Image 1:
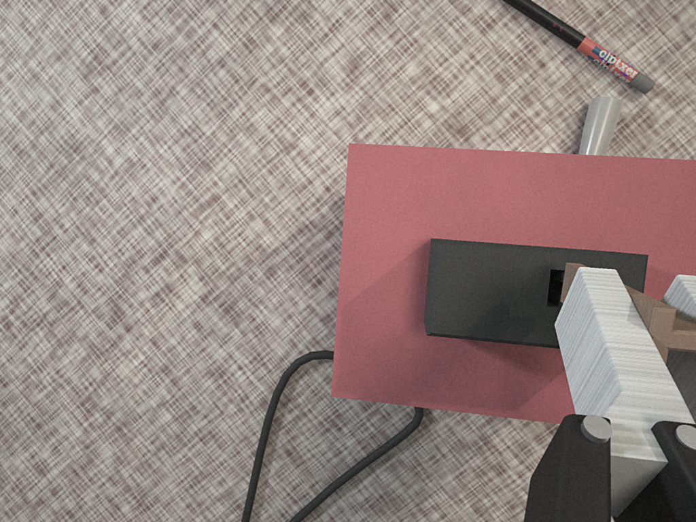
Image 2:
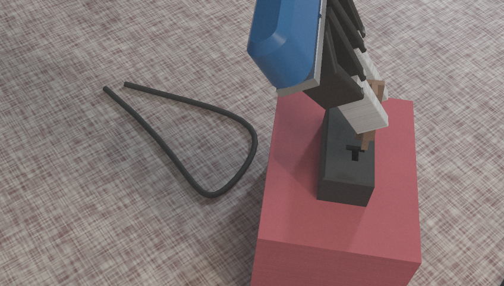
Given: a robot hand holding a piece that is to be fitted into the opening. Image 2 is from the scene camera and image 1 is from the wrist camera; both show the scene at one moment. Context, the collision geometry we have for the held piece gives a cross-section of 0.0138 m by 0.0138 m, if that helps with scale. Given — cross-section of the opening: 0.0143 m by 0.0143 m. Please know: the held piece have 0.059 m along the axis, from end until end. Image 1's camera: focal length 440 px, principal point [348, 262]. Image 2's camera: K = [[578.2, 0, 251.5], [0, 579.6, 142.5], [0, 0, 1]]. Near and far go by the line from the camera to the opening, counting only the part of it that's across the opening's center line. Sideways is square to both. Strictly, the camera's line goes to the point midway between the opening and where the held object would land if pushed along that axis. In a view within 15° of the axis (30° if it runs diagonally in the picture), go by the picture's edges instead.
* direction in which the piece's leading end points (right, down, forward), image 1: [0.15, -0.17, 0.97]
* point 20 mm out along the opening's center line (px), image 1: [590, 297]
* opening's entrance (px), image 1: [568, 289]
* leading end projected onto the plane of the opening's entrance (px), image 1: [569, 279]
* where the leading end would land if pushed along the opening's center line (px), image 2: [360, 154]
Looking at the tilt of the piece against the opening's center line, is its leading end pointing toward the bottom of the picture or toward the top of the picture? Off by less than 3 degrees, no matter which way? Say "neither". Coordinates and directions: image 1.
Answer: up
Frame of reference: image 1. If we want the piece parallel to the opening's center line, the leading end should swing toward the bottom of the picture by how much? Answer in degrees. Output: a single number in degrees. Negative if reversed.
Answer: 6
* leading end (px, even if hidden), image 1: [583, 283]
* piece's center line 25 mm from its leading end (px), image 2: [368, 120]
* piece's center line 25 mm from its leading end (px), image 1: [615, 301]
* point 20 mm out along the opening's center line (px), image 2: [360, 136]
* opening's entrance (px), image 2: [355, 153]
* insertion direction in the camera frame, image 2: [-0.07, 0.61, 0.79]
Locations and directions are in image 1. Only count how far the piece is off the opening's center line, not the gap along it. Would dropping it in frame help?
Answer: Yes
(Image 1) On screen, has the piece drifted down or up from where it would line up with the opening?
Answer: Up
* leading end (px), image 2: [364, 143]
